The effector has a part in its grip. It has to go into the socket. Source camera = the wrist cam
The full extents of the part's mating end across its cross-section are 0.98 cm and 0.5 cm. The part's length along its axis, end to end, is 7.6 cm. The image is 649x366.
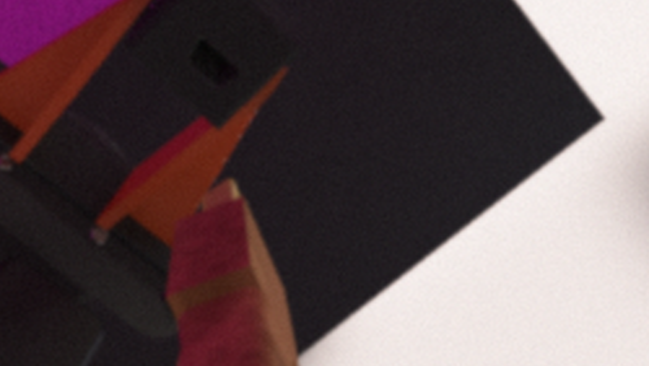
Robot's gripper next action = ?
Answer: Tilt the part's tail end 3 degrees left and 3 degrees to the far side, pivoting on its tip. Turn it 25 degrees counterclockwise, as seen from its tail end. Shift the part 5.6 mm left and 4.0 mm to the near side. Then guide it straight in.
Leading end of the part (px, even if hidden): [228, 212]
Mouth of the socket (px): [212, 64]
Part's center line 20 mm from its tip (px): [232, 280]
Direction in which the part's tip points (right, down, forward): [-0.04, -0.30, 0.95]
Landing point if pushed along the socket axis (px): [239, 88]
